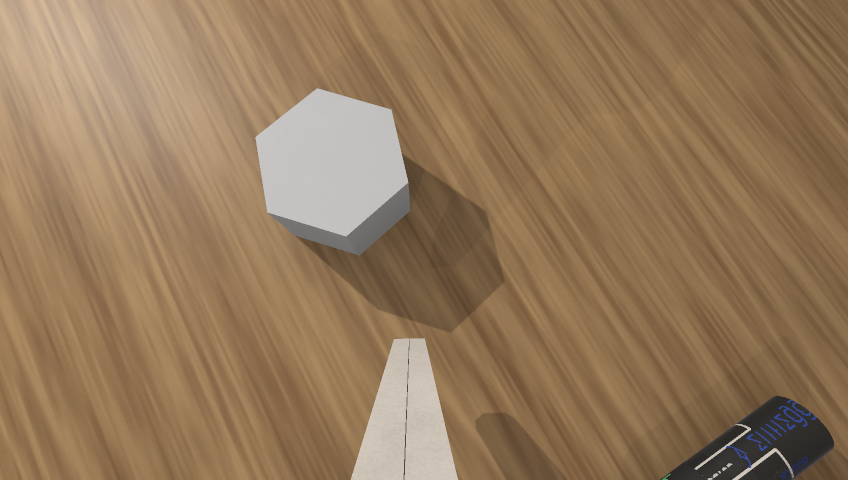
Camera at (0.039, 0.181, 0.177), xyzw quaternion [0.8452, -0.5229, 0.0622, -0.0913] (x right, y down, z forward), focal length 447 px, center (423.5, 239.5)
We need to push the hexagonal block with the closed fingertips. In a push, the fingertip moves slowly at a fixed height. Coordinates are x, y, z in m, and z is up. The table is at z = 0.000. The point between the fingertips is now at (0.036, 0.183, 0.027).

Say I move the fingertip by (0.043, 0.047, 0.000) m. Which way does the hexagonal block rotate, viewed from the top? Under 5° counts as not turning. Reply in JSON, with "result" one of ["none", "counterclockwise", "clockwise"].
{"result": "none"}

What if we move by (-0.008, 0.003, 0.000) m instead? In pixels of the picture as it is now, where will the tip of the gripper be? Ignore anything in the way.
(389, 365)

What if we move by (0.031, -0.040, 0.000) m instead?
(558, 315)
